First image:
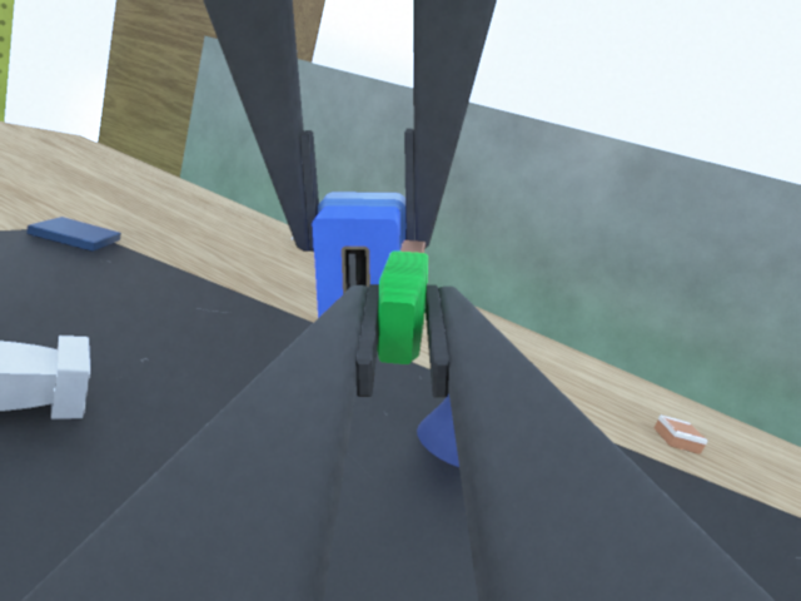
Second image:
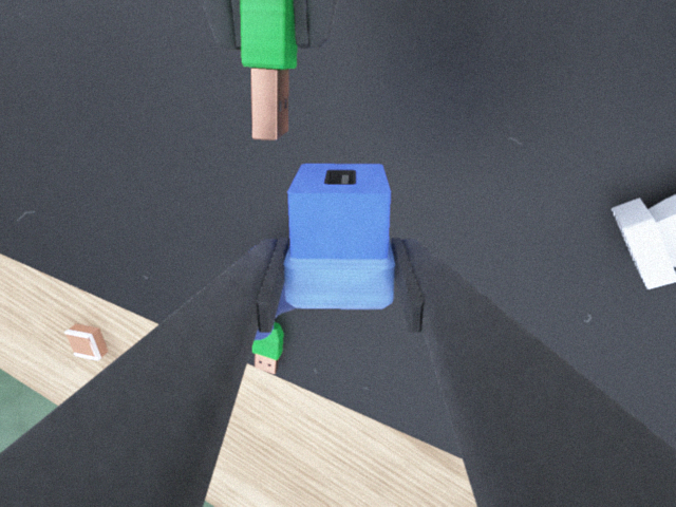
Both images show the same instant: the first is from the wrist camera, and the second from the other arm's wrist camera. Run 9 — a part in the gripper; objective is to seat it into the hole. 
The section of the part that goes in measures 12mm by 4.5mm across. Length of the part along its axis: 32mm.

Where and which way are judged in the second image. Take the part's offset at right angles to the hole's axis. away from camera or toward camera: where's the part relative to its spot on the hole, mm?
toward camera, 4 mm

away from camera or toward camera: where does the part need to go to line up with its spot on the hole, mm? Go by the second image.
away from camera, 4 mm

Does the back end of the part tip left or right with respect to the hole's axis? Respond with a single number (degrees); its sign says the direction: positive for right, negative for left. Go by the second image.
3

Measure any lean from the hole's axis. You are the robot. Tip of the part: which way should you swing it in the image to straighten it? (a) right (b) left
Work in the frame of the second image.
a

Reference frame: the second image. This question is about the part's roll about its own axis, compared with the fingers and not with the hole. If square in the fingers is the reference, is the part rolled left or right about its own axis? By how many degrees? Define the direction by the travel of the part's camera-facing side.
Left, 2°

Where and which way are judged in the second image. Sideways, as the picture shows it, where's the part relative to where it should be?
Too far left

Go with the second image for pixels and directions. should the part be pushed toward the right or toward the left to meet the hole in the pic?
toward the right

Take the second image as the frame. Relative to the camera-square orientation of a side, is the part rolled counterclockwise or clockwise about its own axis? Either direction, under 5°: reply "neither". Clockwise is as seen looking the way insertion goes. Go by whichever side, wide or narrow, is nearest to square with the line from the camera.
Clockwise

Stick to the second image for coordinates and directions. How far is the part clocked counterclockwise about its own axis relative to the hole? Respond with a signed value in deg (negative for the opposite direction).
-2

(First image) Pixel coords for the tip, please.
(412, 268)

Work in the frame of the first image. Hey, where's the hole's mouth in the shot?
(356, 275)

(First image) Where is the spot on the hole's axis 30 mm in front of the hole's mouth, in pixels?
(336, 331)

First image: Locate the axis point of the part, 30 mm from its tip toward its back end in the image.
(397, 328)

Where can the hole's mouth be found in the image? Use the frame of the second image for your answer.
(340, 176)

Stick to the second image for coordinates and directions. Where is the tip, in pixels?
(271, 135)

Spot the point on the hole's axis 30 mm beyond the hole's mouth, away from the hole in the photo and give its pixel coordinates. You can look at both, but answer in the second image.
(340, 14)

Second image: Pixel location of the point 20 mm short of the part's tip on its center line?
(271, 17)

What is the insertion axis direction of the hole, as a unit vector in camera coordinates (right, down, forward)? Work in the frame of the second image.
[0.00, 0.92, 0.39]

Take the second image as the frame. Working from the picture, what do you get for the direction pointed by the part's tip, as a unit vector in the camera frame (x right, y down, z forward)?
[-0.06, 0.92, 0.39]

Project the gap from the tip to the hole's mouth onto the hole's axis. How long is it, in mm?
9 mm

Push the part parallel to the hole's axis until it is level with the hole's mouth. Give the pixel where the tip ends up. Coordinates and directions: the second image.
(274, 182)

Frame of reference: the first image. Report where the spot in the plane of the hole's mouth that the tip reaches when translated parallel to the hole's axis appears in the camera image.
(413, 255)

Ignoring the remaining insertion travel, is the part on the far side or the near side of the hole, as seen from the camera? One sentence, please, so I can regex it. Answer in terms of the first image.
It is on the near side.

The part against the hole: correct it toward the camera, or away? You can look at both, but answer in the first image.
away
